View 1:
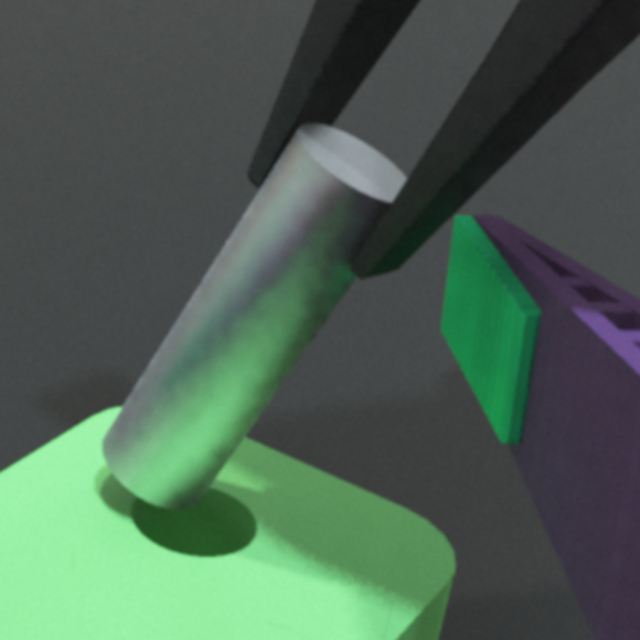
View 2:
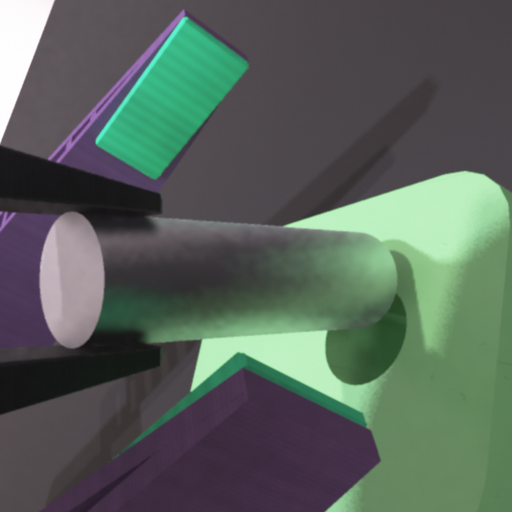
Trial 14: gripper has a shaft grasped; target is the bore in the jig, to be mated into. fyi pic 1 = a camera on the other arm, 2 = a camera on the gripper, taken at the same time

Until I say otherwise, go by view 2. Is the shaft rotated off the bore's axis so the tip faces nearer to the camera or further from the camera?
Further
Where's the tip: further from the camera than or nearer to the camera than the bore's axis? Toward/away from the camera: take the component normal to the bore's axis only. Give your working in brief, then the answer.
View 2: tip at (354, 280), bore at (363, 334)
View 1: tip at (152, 466), bore at (193, 518)
Let g be the gap along the axis, d the offset away from view 2's camera, and s the offset downward in view 2
s ≈ -6.9 mm
In view 2 it looks 4.3 mm out along the axis: 0.73 g + 0.68 d + 0.03 s = 4.3
In view 1 it looks 5.6 mm out along the axis: 0.83 g - 0.35 d - 0.44 s = 5.6
Solving: g = 4.1 mm, d = 2.3 mm
So: Further
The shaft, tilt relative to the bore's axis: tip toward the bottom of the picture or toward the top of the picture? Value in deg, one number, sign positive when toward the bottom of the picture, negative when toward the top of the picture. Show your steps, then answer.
Tip at (354, 280)
30 mm back along its center line: (201, 280)
If it were straight, that would be at (190, 203)
The difference has a component of 65.1 px toward the bottom of the picture
At about 7.84 px/mm, that's 65.1 / 7.84 = 8.3 mm
Its tail end leans asin(8.3 / 30) = 16° that way, so its tip points toward the top of the picture
So: -16
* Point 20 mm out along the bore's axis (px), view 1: (214, 379)
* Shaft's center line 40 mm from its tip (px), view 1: (316, 221)
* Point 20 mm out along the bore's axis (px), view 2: (260, 290)
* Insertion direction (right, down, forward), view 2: [0.85, 0.34, 0.40]
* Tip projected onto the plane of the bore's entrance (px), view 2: (373, 289)
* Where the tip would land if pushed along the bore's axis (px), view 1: (149, 493)
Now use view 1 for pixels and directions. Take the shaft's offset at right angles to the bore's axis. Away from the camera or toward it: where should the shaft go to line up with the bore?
Toward it
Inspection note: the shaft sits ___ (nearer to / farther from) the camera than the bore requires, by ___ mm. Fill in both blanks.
Farther from, 4.1 mm
